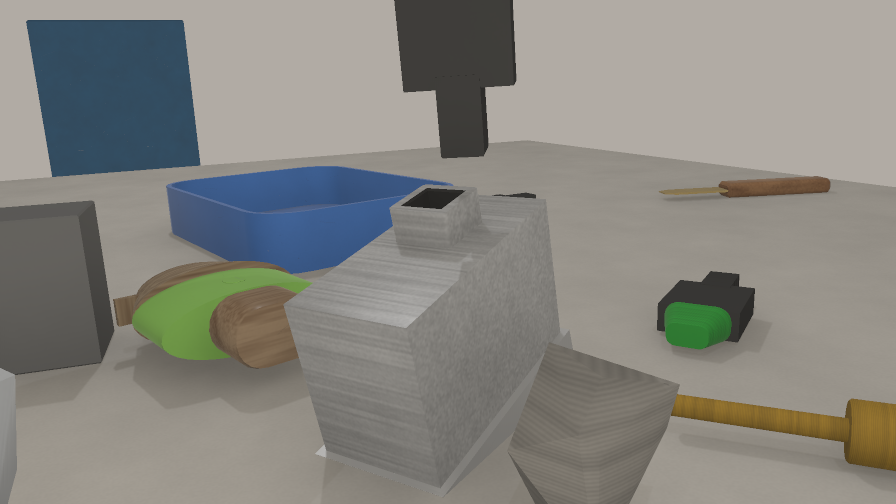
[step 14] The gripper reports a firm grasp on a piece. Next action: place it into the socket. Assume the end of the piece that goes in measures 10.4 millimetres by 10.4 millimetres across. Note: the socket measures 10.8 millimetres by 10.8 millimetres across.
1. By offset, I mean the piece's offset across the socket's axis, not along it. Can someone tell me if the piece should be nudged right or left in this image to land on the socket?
It should be nudged left.
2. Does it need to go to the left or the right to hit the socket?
left
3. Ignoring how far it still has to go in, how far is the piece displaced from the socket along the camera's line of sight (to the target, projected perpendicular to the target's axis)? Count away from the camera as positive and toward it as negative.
+3.9 mm
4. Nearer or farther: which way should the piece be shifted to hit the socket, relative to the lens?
Nearer
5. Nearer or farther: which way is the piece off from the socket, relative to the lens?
Farther
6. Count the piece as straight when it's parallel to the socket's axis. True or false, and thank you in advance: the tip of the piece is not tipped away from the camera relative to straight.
True
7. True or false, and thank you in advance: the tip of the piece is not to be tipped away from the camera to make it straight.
False
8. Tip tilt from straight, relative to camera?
5° toward the camera.
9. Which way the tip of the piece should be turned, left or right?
It should be turned to the right.
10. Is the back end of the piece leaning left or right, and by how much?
Right, 5°
